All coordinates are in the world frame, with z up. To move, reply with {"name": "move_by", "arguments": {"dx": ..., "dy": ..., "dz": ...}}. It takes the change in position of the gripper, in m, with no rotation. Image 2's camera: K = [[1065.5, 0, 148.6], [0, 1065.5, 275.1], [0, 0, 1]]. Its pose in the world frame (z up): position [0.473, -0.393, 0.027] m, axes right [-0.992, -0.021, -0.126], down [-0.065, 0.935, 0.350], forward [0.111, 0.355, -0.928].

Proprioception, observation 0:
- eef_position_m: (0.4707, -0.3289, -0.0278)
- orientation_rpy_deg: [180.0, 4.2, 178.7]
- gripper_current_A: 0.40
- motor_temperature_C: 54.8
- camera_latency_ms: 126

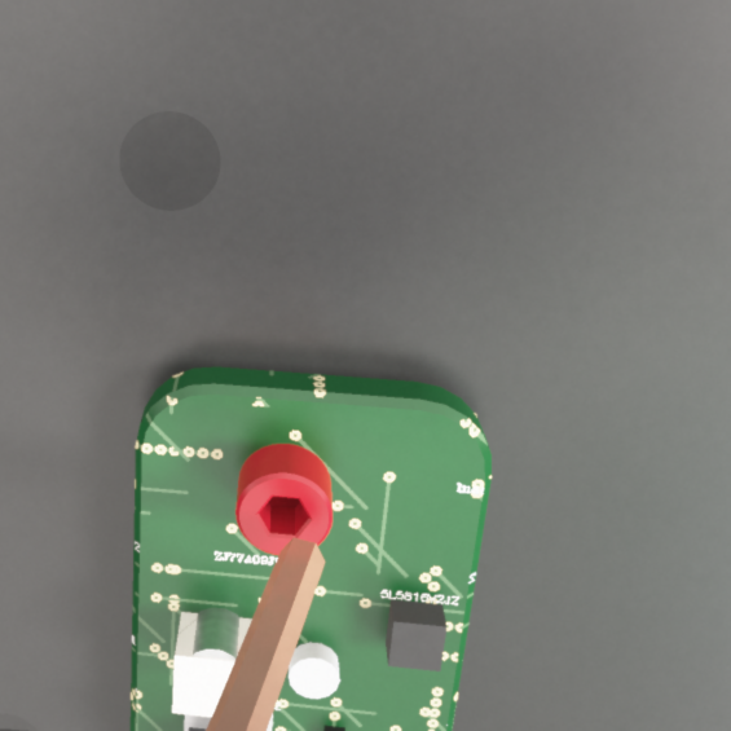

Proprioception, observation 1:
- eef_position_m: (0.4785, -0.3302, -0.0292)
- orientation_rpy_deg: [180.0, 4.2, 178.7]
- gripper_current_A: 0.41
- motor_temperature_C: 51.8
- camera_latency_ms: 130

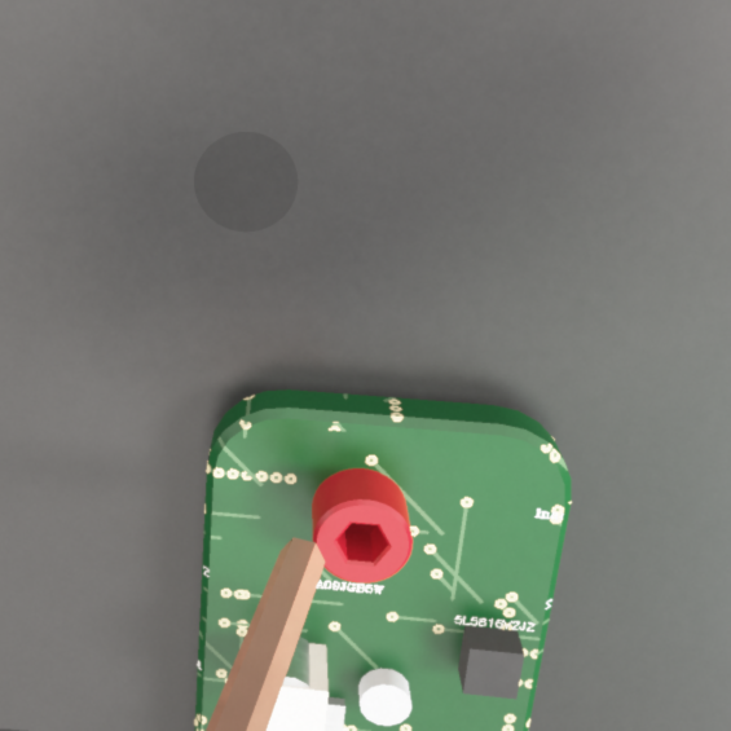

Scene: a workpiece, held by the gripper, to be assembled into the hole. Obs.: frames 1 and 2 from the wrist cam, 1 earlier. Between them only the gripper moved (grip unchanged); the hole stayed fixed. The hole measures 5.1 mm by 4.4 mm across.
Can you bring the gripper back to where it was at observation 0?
{"name": "move_by", "arguments": {"dx": -0.0078, "dy": 0.0013, "dz": 0.0014}}

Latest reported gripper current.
0.41 A
